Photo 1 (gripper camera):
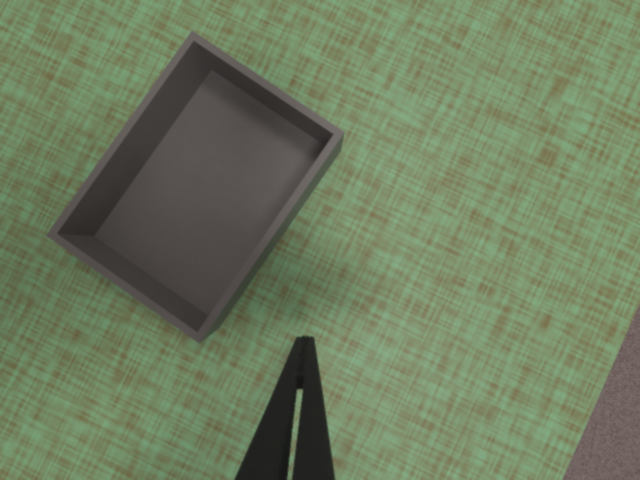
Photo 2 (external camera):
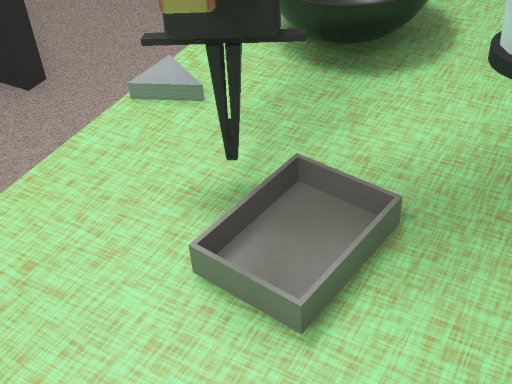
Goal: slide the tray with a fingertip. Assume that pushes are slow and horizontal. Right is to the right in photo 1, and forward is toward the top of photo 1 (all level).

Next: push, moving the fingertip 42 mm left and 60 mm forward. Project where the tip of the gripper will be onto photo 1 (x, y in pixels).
(226, 225)

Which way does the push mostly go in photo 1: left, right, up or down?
up

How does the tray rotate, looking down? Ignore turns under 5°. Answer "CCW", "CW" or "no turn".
no turn

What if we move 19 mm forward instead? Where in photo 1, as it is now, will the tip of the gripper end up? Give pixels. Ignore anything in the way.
(305, 303)

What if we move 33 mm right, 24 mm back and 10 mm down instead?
(366, 379)
